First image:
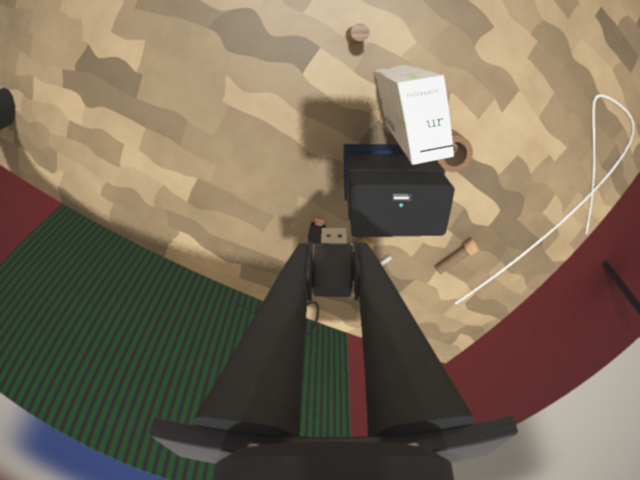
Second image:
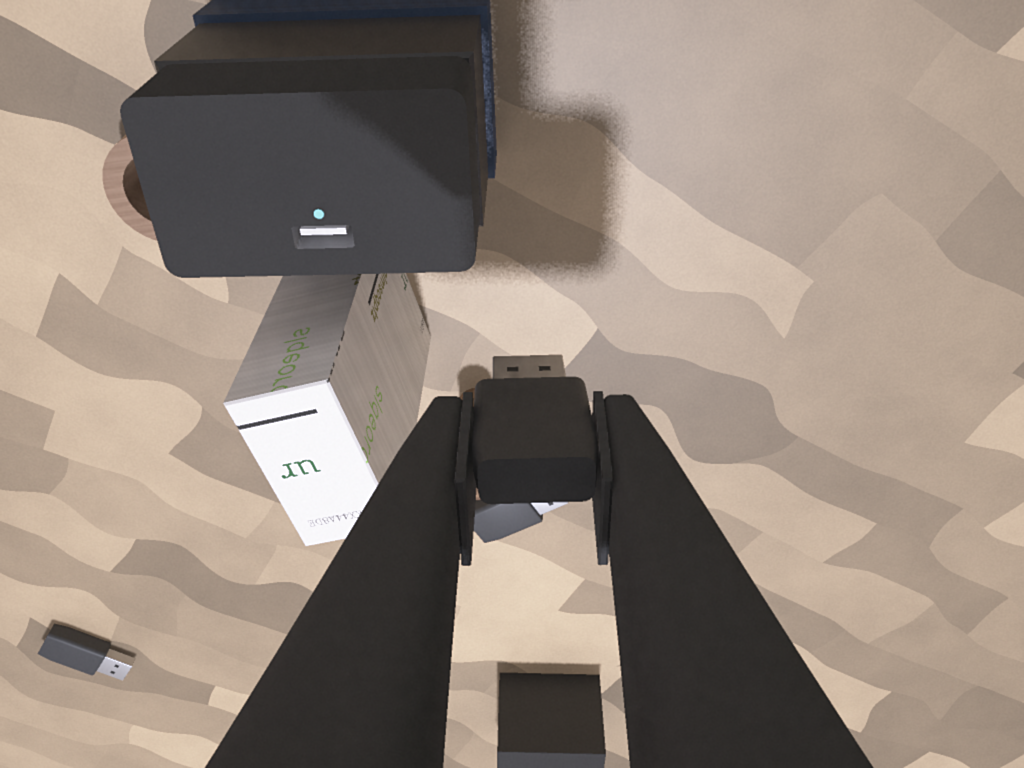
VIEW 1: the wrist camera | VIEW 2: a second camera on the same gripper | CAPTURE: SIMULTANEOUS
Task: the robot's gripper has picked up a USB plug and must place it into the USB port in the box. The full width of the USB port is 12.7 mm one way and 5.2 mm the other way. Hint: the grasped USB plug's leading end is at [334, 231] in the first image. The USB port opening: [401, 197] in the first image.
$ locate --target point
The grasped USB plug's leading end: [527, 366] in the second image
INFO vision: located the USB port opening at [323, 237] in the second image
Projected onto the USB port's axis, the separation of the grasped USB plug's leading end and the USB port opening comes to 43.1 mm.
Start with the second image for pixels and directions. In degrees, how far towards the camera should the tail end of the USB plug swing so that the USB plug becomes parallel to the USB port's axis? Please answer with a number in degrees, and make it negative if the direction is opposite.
-10
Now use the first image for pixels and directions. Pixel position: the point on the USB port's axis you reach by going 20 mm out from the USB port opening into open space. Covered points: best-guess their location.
[408, 213]
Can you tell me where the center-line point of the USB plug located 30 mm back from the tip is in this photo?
[332, 279]
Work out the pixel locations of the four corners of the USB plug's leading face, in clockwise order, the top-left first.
[322, 227], [346, 227], [346, 234], [322, 234]
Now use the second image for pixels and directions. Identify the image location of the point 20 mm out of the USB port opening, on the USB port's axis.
[303, 283]
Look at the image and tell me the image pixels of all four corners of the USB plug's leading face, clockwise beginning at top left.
[492, 355], [562, 353], [562, 377], [493, 379]
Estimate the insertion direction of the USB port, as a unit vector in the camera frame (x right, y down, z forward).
[0.01, -0.58, 0.81]
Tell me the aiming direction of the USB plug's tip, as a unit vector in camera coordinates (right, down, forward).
[-0.02, -0.44, 0.90]
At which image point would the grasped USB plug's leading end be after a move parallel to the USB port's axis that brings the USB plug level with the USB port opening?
[527, 251]
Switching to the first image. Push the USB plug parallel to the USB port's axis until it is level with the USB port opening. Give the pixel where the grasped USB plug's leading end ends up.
[333, 191]
